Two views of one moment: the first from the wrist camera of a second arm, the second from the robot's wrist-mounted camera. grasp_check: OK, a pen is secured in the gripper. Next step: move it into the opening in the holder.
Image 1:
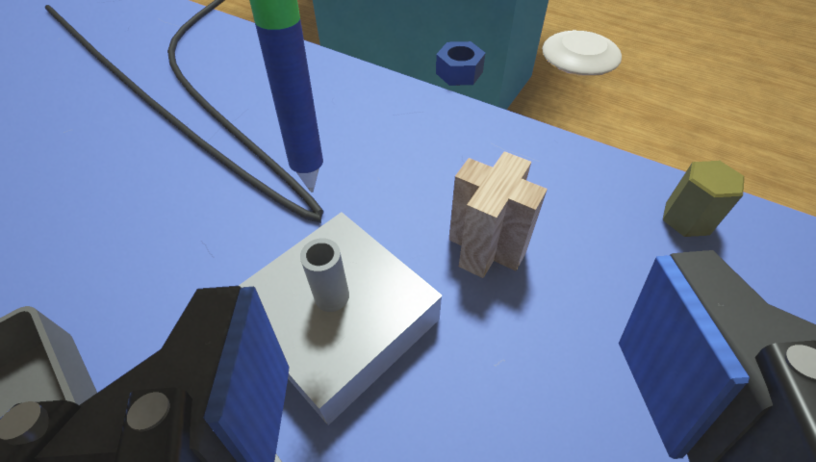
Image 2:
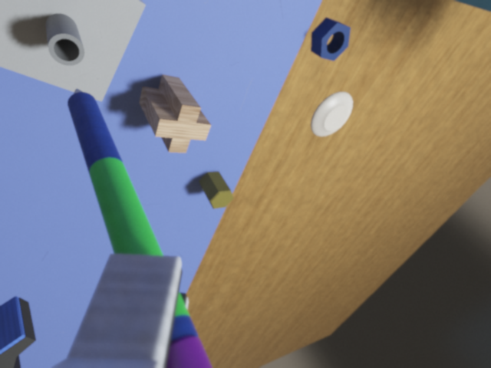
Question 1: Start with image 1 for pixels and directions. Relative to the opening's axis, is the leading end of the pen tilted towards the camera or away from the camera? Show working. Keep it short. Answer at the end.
If it were straight, the pen would be seen about 44° from end-on
It's seen about 47° from end-on
Its rear end leans 47 - 44 = 3° away from the camera, so its leading end points towards the camera
Answer: Towards
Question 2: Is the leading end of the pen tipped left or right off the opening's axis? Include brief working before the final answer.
Leading end at [311, 191]
50 mm back along its center line: [284, 53]
If it were straight, that would be at [277, 59]
The difference has a component of 8.0 px right
At about 3.94 px/mm, that's 8.0 / 3.94 = 2.0 mm
Its rear end leans asin(2.0 / 50) = 2° that way, so its leading end points left
Answer: Left
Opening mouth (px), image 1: [320, 254]
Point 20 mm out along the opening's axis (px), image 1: [311, 223]
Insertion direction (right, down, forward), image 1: [0.01, 0.61, 0.79]
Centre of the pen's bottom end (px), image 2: [77, 89]
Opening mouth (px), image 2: [66, 50]
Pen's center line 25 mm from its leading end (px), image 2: [87, 118]
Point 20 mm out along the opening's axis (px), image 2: [70, 65]
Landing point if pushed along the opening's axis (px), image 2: [69, 56]
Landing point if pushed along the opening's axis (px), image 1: [328, 254]
